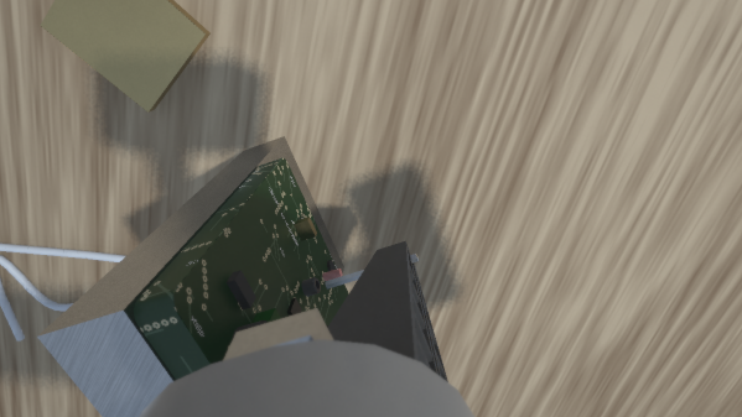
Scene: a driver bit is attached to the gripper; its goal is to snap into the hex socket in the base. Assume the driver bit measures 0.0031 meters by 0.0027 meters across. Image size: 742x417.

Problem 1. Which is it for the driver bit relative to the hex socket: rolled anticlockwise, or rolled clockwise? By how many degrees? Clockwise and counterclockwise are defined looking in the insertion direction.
Can't tell exactly from this view: somewhere between 7 degrees clockwise and 57 degrees anticlockwise. A closer look or another angle would help.
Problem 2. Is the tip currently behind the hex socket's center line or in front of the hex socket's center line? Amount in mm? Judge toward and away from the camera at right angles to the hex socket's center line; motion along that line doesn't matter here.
In front, 1.7 mm
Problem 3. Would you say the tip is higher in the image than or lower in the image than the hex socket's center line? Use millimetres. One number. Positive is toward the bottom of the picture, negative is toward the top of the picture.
0.9
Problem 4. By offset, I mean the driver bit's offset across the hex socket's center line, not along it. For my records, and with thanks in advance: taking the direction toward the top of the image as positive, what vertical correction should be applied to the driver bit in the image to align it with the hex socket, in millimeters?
+0.9 mm
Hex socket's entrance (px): x=317, y=285
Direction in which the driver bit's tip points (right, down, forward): [-0.94, 0.31, 0.13]
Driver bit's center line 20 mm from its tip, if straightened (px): x=380, y=269
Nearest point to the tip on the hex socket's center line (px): x=327, y=282
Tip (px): x=326, y=285
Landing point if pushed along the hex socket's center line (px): x=316, y=288
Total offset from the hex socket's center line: 1.9 mm
